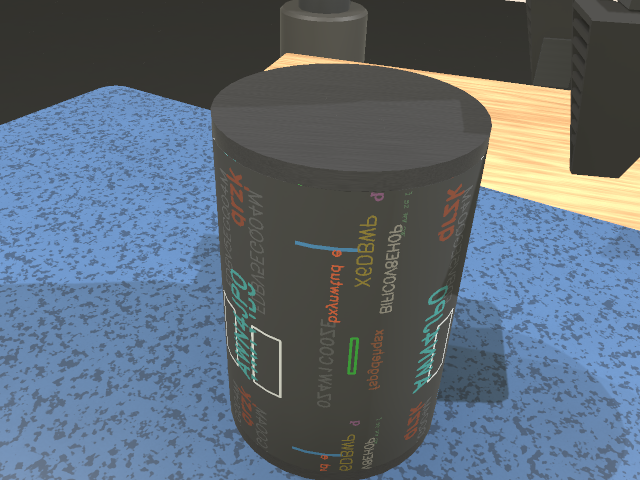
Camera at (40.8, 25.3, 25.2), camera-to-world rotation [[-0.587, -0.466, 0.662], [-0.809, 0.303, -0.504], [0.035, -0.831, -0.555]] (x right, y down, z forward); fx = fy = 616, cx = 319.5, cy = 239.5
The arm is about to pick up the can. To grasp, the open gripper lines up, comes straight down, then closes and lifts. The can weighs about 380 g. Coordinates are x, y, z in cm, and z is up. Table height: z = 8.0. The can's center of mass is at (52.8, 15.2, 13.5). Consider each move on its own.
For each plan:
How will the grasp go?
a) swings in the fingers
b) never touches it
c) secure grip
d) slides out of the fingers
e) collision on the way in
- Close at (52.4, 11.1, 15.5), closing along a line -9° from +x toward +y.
d
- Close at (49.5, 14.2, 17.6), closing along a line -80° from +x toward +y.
d
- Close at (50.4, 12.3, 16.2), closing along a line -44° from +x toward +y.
d
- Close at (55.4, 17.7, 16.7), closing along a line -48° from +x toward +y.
d
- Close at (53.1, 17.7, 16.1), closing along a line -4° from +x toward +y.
c
